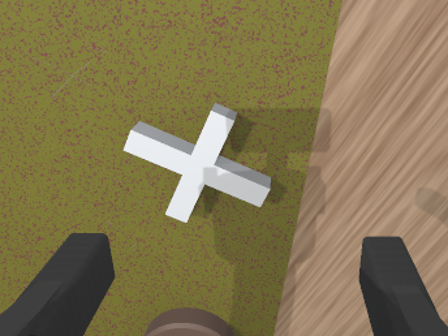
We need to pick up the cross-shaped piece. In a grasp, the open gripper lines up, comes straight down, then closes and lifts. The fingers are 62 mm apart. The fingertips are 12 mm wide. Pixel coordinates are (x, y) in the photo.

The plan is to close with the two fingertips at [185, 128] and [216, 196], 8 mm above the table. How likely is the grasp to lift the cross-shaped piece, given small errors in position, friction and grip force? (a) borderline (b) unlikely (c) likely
c
